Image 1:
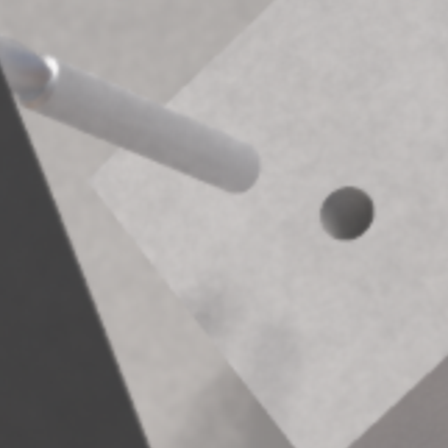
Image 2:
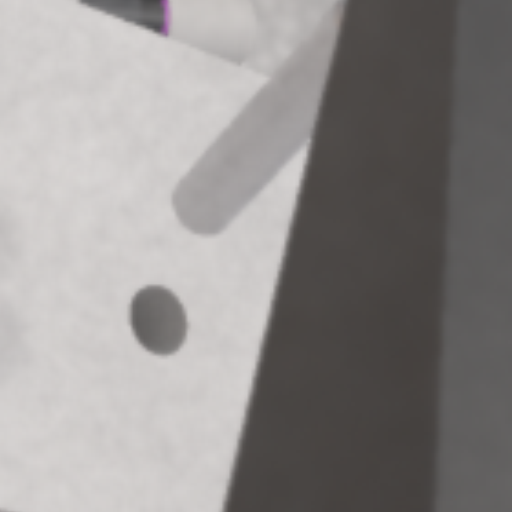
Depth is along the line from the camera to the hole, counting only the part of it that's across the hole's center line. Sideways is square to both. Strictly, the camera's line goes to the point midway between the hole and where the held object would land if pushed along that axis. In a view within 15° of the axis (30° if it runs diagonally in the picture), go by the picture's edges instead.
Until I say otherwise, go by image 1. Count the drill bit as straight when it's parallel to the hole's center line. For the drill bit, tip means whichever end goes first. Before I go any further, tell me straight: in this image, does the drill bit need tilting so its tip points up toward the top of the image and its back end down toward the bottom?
No

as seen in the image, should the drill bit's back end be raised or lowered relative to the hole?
it should be raised.

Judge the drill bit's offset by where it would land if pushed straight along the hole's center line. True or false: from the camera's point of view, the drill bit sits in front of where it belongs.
False

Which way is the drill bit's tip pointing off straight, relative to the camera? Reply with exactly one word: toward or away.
toward

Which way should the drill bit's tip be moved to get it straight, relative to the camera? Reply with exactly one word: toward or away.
away

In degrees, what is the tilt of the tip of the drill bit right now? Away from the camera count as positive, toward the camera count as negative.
-4°
